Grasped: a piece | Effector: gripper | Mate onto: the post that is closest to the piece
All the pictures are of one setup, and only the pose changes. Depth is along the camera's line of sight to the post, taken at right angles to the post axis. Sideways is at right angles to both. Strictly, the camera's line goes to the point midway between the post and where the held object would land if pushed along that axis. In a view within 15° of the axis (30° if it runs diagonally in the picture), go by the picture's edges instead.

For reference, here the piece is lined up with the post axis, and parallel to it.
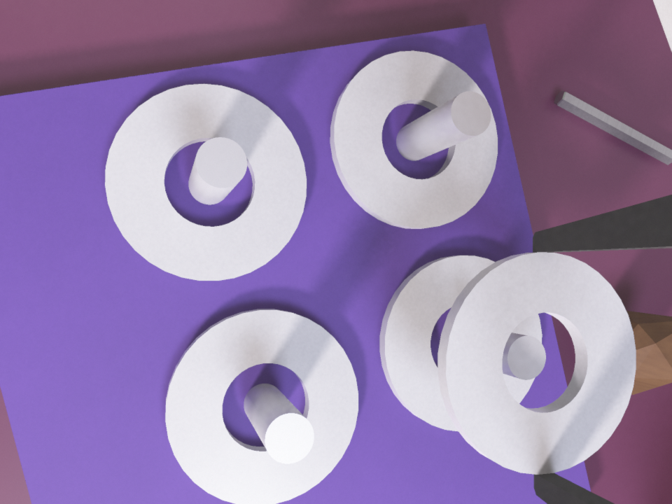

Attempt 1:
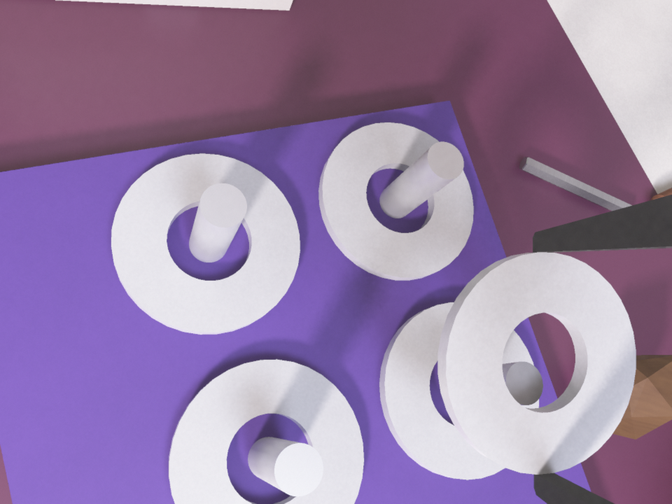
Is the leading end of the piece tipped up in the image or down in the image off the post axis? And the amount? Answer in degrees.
up, 13°
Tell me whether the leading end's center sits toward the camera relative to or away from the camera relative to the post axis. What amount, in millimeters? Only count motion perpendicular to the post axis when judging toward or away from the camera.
toward, 1.6 mm
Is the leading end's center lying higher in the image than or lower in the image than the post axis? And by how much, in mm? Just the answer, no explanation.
higher, 5.0 mm
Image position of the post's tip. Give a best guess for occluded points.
(524, 383)

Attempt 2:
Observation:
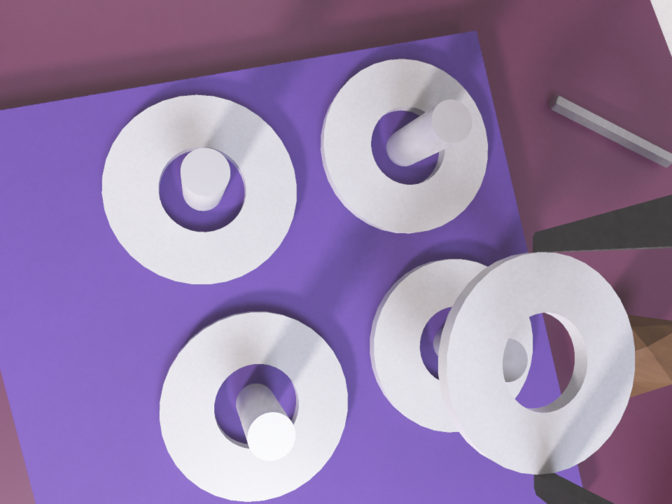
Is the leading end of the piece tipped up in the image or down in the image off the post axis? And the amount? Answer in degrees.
down, 1°
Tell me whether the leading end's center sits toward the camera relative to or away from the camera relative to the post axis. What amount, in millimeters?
away, 2.6 mm
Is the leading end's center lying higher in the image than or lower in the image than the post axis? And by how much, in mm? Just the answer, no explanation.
higher, 1.8 mm
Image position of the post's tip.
(508, 360)

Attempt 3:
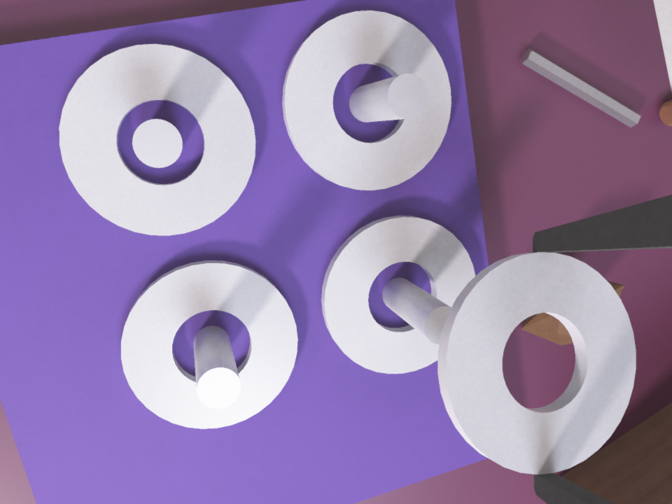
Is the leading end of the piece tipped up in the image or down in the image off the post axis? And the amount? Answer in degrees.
down, 11°
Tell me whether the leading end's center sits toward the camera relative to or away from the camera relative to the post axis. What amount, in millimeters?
away, 11.8 mm
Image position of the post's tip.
(442, 325)

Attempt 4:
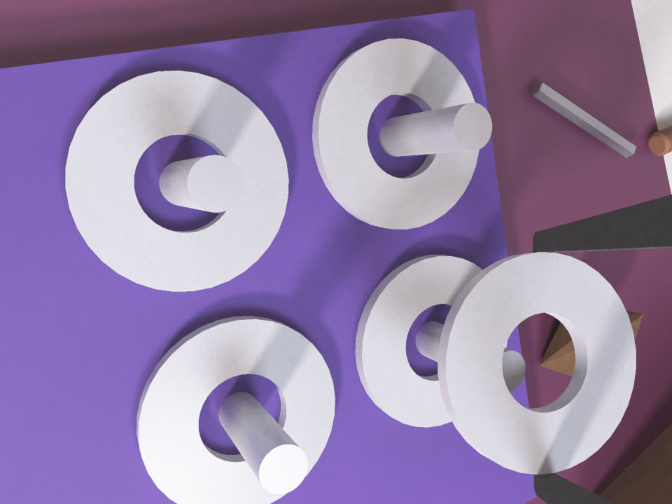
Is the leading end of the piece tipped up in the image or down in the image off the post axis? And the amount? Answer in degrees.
down, 4°
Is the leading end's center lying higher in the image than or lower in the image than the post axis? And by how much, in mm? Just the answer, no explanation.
higher, 4.8 mm
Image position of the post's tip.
(508, 371)
